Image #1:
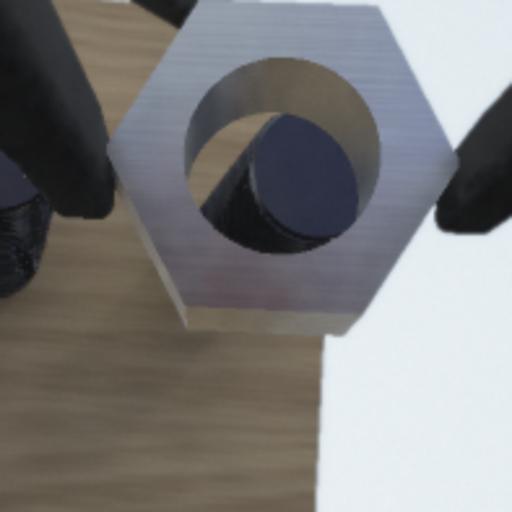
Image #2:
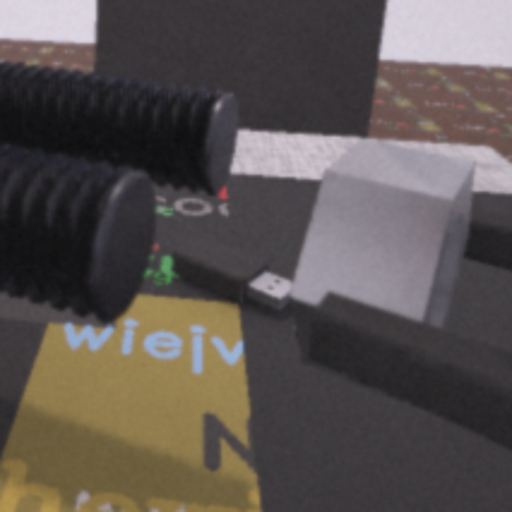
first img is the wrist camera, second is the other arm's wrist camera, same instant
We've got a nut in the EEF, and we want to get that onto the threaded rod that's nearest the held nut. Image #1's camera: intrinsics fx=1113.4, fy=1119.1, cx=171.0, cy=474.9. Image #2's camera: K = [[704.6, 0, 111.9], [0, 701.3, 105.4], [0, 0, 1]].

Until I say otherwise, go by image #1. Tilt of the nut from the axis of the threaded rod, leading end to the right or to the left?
Right

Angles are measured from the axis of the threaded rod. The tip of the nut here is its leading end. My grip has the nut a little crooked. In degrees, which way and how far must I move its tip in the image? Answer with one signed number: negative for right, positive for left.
11°

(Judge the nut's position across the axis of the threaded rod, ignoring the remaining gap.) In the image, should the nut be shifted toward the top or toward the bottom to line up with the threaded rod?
Toward the top

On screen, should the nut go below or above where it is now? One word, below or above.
above

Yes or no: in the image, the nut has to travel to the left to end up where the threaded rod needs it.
No

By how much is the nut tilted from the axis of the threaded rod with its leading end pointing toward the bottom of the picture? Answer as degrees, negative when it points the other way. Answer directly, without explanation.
1

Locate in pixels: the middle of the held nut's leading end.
(271, 198)

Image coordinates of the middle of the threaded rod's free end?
(317, 171)

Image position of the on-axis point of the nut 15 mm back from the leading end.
(278, 168)

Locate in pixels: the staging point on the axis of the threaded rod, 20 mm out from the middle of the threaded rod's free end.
(356, 135)

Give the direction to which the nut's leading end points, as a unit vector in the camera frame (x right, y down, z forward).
[0.03, 0.01, 1.00]

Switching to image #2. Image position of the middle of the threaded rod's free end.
(225, 145)

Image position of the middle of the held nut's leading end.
(331, 247)

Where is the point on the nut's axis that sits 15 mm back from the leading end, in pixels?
(413, 271)

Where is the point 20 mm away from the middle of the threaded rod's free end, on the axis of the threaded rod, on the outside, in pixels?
(319, 160)

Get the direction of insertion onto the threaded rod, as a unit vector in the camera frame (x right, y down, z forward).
[-0.91, -0.14, 0.38]

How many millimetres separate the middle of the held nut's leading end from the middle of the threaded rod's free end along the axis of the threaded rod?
26 mm

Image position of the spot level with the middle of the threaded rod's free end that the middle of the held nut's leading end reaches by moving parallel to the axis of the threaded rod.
(203, 219)

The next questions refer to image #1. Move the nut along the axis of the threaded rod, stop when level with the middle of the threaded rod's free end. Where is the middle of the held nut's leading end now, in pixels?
(233, 236)

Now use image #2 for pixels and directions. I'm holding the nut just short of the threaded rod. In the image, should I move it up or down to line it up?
up

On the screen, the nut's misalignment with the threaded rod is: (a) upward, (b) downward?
(b) downward
